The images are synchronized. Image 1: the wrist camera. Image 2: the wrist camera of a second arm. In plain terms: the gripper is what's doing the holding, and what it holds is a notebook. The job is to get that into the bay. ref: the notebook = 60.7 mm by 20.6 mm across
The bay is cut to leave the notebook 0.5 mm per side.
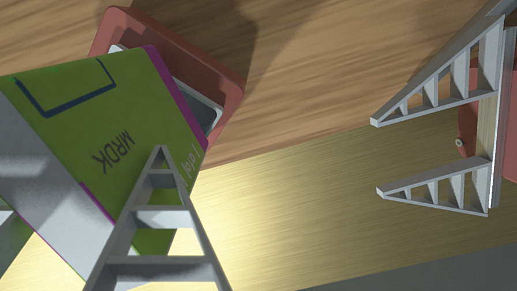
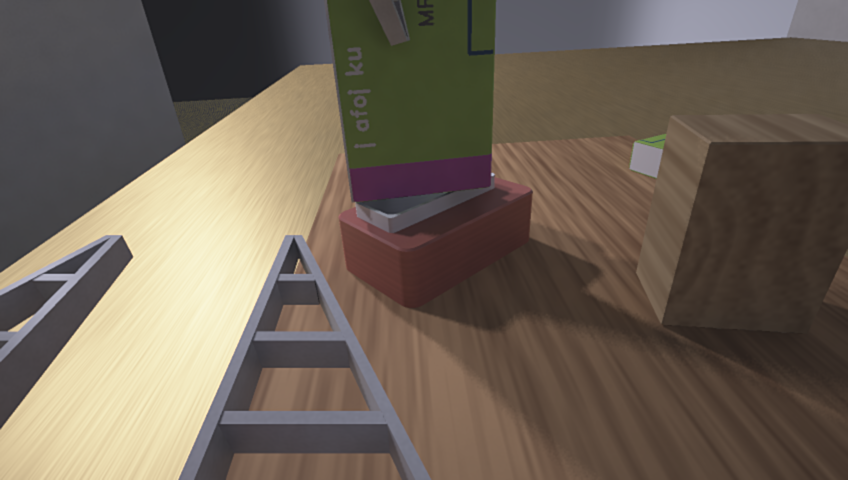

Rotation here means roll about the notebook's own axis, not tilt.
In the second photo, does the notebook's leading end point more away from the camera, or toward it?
away
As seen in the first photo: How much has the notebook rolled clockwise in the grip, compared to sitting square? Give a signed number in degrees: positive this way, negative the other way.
-24.0
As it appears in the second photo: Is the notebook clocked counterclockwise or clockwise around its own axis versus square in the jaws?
counterclockwise
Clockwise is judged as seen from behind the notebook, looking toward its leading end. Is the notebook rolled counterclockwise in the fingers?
yes
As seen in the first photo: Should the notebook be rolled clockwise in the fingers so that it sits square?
yes
